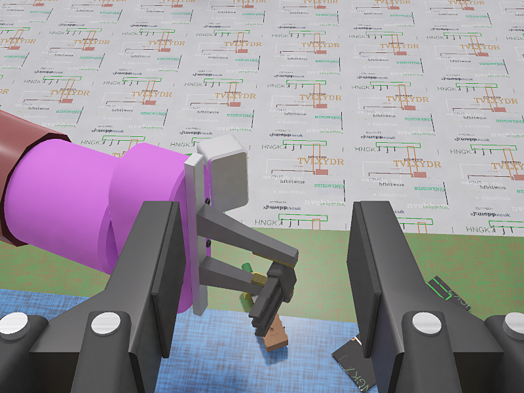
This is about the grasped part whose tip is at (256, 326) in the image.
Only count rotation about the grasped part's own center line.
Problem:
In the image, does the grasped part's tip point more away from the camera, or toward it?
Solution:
Toward

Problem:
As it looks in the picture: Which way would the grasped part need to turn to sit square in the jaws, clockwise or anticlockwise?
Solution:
Clockwise

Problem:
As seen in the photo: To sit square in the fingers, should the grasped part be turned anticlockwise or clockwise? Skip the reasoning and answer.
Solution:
Clockwise

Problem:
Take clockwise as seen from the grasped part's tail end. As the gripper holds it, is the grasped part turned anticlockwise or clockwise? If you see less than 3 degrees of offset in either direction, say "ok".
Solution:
Clockwise
